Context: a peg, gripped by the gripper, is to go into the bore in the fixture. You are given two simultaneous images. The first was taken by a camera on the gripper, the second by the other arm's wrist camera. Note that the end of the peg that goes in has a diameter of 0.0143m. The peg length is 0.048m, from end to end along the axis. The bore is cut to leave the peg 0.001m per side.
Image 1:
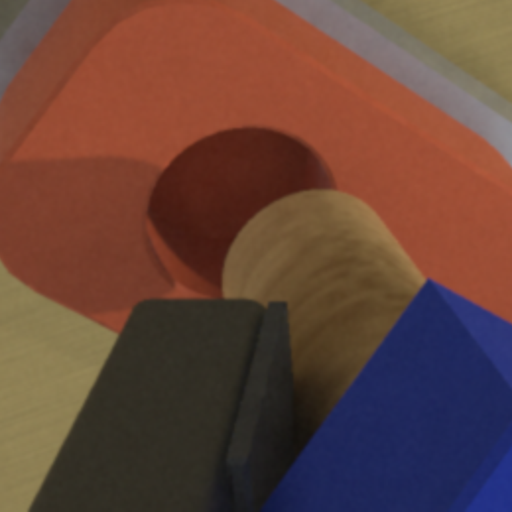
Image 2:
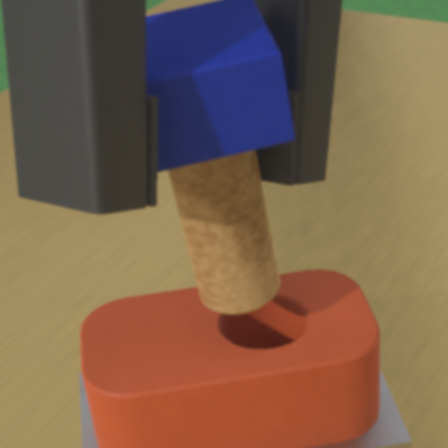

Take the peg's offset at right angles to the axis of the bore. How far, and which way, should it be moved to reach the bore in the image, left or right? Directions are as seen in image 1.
3.4 mm left

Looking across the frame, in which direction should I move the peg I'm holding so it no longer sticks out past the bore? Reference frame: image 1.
To the left.

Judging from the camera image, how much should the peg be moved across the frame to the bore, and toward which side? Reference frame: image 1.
3.4 mm toward the left

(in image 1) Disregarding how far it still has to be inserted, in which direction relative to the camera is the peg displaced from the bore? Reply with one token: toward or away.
away

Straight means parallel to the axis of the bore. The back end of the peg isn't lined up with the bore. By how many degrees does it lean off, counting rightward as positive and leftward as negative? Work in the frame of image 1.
+5°

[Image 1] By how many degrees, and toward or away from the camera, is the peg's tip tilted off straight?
4 degrees, toward the camera.

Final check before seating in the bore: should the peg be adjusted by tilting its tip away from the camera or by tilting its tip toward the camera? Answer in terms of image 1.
It should be adjusted by tilting its tip 4° away from the camera.

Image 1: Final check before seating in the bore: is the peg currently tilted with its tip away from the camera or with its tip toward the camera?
It is tilted with its tip 4° toward the camera.
